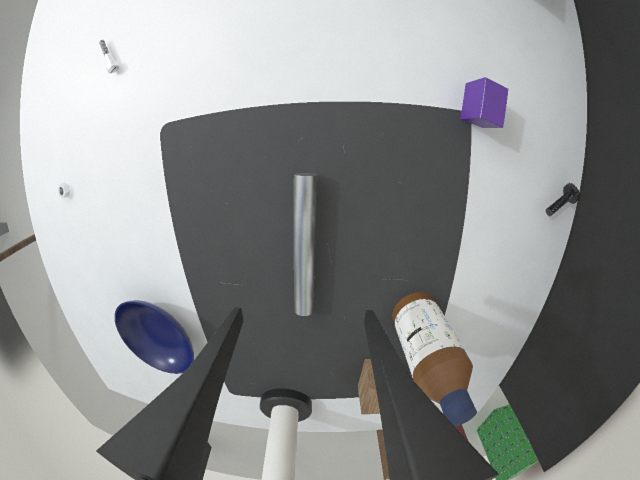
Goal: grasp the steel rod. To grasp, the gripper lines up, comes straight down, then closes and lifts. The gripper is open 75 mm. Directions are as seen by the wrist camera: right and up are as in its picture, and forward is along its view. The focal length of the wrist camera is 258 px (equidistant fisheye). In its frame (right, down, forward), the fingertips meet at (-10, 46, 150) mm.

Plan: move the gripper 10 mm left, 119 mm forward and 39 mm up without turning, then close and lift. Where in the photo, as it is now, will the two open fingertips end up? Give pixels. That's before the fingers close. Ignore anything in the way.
(265, 246) and (336, 246)

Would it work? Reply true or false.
true

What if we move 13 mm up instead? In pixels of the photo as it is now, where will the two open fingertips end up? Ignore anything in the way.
(241, 294) and (365, 296)

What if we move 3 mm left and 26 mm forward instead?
(248, 303) and (354, 305)

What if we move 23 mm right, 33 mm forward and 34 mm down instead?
(287, 345) and (385, 344)

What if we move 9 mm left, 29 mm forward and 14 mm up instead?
(241, 284) and (345, 286)

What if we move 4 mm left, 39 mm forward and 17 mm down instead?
(252, 320) and (349, 322)

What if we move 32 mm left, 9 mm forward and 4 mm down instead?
(203, 312) and (312, 318)

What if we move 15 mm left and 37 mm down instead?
(226, 364) and (339, 370)

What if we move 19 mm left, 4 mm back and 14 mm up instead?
(209, 292) and (333, 296)
